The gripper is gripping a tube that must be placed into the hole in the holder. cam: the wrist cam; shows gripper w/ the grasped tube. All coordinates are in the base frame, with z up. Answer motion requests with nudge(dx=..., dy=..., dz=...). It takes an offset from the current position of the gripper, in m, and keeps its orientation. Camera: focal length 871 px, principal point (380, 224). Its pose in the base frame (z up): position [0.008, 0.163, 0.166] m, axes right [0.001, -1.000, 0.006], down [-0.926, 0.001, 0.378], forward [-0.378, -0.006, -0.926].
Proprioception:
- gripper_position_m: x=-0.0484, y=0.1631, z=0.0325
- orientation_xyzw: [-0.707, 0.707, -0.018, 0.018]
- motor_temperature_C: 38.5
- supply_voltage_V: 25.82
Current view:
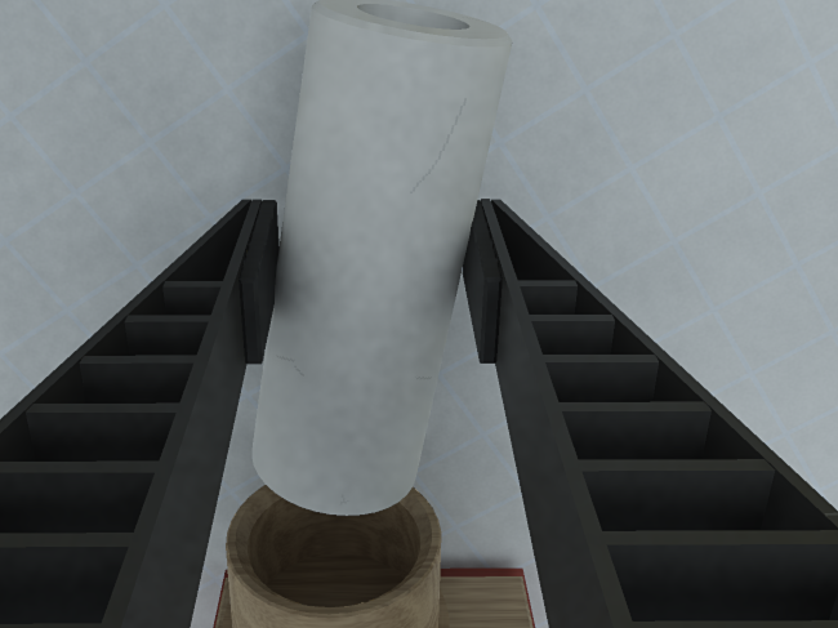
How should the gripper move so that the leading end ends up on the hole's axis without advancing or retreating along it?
nudge(dx=0.0000, dy=0.0002, dz=0.0037)
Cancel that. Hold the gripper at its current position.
nudge(dx=0.0000, dy=0.0000, dz=0.0000)
